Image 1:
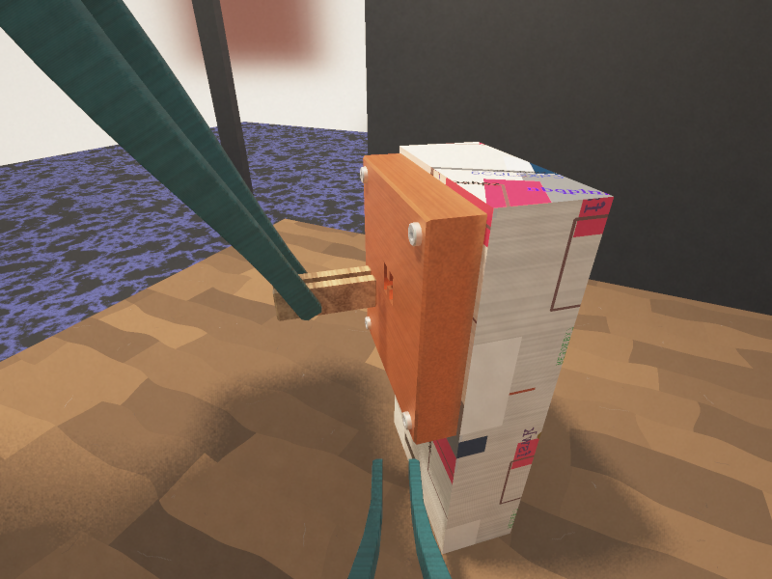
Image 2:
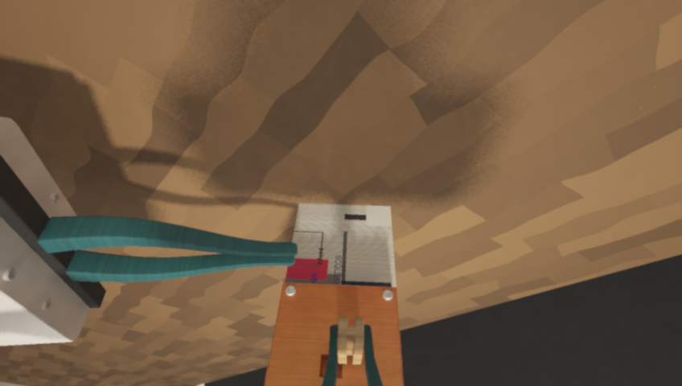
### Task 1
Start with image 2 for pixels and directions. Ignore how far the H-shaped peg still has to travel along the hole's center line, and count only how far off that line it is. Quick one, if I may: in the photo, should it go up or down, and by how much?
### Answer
Down, 5.0 mm

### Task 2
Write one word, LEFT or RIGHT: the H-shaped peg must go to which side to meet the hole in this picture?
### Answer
LEFT

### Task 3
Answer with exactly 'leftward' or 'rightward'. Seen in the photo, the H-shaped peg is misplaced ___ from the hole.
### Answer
rightward
